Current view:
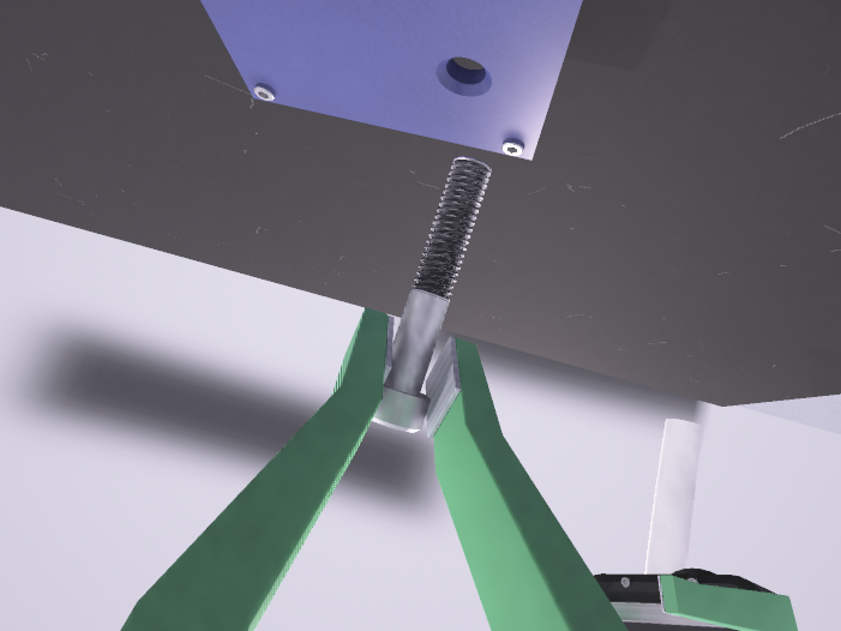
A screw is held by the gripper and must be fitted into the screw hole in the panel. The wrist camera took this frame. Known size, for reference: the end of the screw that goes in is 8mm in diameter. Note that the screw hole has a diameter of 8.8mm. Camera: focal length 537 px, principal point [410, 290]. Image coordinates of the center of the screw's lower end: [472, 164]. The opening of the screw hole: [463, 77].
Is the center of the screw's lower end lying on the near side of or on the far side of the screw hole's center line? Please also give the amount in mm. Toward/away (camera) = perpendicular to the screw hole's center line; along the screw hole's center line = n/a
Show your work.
Tip at [472, 164], screw hole at [463, 77]
Gap along the axis ≈ 23.1 mm
Pushed straight in, it lands at [500, 66]
Its miss has a component of 21.0 px to the near side
Scale that way ≈ 3.16 px/mm
Offset = 21.0 / 3.16 = 6.6 mm
Final answer: 6.6 mm to the near side
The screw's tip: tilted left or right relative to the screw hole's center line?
right
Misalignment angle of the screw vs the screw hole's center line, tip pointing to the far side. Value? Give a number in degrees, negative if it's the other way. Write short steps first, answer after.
If it were straight, the screw would be seen about 61° from end-on
It's seen about 71° from end-on
Its tail end leans 71 - 61 = 10° to the far side, so its tip points to the near side
Final answer: -10
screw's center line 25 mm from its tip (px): [433, 286]
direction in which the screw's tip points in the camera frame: [0.31, -0.95, 0.07]
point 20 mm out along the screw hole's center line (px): [439, 157]
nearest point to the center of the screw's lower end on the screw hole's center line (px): [435, 170]
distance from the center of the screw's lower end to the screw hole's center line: 9.5 mm
